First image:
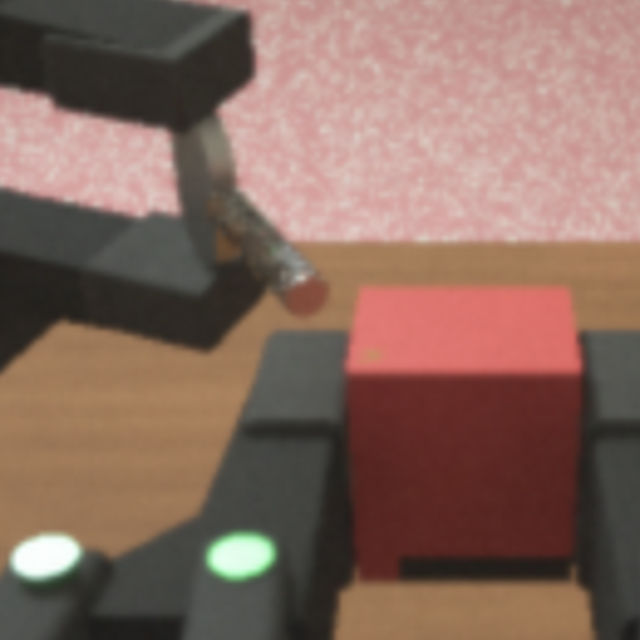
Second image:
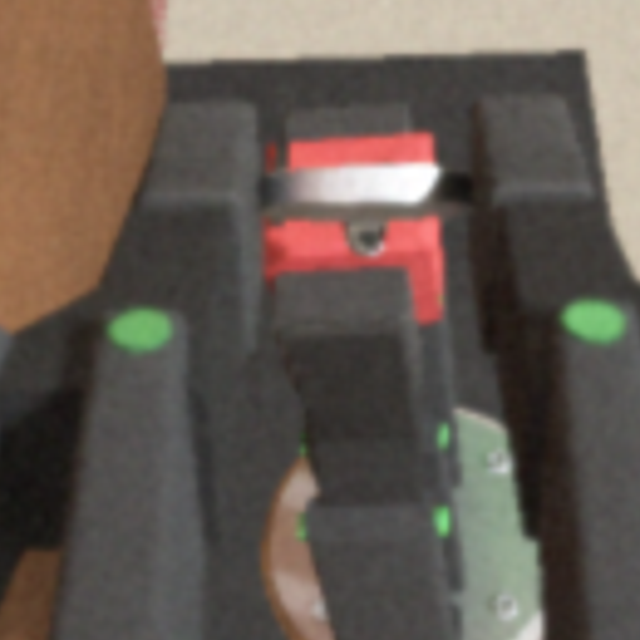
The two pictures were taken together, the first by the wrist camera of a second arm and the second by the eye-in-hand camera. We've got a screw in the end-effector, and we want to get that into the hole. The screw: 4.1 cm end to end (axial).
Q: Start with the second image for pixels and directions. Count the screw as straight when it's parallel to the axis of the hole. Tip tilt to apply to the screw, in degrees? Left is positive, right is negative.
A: -2°
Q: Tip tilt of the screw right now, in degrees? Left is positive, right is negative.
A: +2°
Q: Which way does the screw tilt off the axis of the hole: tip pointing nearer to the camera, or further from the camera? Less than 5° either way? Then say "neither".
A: further
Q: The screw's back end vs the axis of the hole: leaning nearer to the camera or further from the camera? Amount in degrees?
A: nearer, 31°
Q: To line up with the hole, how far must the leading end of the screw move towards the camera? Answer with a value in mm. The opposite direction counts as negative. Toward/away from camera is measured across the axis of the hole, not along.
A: -20
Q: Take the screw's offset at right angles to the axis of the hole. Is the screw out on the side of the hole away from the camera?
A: No
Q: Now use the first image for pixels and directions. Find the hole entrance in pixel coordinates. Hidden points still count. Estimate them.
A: (483, 345)
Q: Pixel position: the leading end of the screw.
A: (307, 296)
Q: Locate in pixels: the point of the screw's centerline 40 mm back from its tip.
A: (188, 162)
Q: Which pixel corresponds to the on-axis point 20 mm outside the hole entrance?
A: (481, 270)
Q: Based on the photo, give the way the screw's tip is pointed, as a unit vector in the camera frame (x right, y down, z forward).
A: [0.50, 0.53, -0.68]
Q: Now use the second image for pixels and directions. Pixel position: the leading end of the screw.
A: (365, 235)
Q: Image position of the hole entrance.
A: (378, 176)
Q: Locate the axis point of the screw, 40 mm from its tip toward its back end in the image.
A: (364, 185)
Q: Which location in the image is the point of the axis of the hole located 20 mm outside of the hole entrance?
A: (362, 83)
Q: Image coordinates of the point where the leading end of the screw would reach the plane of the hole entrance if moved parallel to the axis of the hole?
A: (376, 289)
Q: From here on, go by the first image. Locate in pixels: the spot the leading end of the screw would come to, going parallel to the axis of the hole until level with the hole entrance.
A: (295, 346)
